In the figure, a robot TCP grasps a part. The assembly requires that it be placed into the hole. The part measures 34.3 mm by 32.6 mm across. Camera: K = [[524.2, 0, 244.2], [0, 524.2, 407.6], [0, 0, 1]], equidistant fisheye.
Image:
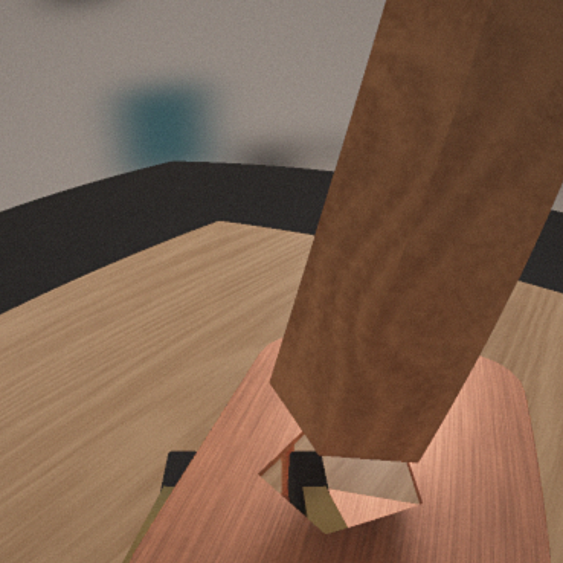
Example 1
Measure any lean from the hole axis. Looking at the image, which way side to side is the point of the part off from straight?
Left

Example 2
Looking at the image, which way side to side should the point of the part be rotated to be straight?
Right

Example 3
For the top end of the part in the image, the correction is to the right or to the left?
left

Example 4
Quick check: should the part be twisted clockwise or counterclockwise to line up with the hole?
counterclockwise

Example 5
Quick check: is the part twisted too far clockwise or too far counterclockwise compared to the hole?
clockwise

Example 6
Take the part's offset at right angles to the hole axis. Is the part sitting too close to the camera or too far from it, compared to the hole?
Too far

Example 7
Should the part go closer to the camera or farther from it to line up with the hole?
Closer

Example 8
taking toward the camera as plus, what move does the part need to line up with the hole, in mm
+2.9 mm
